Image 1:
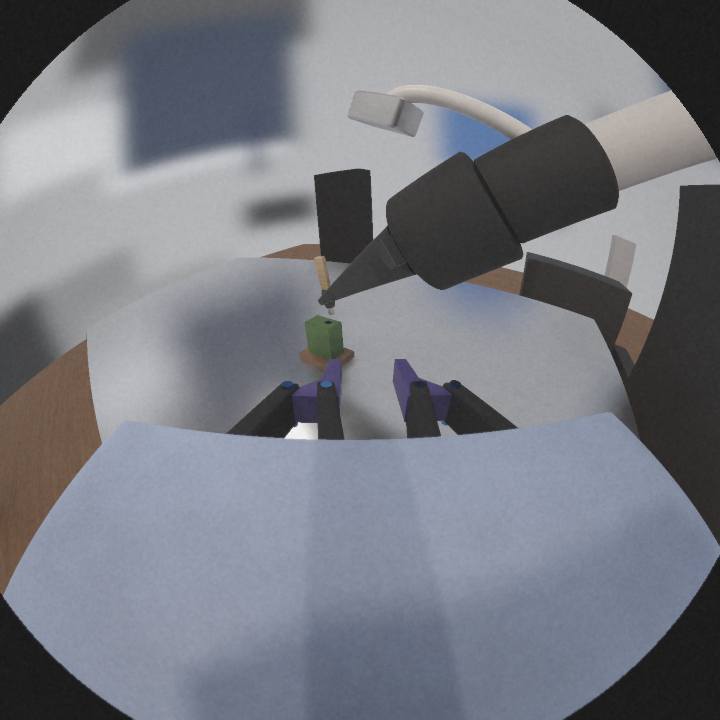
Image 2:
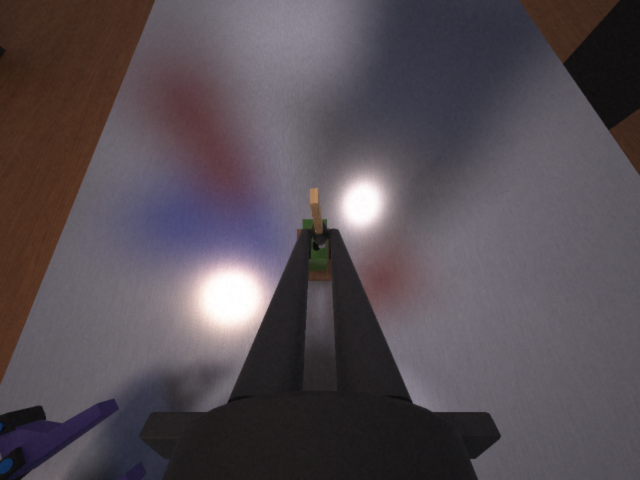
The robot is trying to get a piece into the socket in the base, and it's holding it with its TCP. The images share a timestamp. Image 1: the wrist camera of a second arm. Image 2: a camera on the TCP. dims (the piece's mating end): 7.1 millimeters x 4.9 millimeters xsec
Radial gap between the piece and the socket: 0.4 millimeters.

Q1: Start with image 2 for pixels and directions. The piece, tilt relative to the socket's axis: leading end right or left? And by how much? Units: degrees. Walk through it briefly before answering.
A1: Leading end at (321, 244)
50 mm back along its center line: (315, 205)
If it were straight, that would be at (322, 211)
The difference has a component of 6.7 px left
At about 1.81 px/mm, that's 6.7 / 1.81 = 3.7 mm
Its rear end leans asin(3.7 / 50) = 4° that way, so its leading end points right
Answer: right, 4°
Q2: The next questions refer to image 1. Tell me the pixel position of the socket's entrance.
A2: (328, 322)
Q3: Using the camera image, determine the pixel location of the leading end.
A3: (331, 313)
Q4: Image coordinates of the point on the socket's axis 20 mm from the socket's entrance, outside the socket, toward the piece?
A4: (326, 304)
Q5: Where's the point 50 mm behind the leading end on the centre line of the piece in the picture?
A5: (321, 266)
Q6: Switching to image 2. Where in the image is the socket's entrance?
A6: (316, 245)
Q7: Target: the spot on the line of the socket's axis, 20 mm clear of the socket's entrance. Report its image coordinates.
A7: (316, 235)
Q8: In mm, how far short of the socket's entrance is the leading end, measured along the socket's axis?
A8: 8.3 mm
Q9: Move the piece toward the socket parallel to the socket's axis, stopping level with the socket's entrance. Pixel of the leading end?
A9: (321, 248)
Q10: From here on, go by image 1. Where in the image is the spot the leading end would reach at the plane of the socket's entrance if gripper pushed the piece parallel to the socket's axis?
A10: (332, 321)
